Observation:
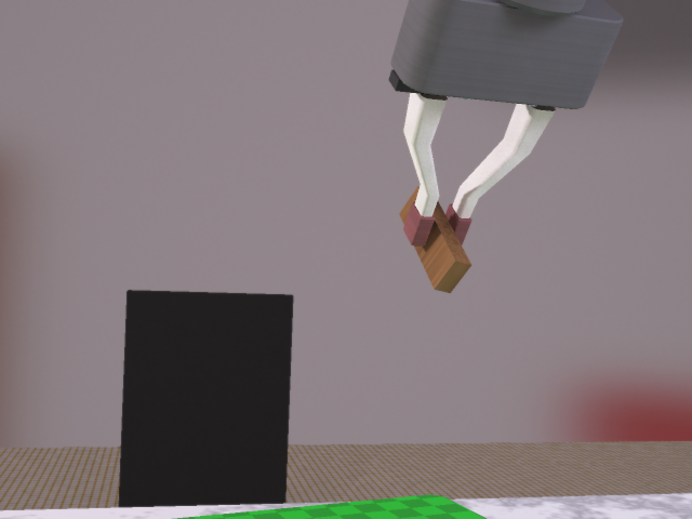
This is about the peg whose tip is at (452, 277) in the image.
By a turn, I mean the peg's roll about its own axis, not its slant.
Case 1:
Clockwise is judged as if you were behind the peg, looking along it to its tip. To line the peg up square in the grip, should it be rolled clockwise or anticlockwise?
clockwise
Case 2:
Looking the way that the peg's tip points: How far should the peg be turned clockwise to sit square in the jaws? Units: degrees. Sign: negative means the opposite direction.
14.0
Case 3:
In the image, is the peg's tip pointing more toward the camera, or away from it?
toward
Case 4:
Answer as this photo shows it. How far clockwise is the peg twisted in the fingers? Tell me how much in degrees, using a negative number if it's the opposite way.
14.0
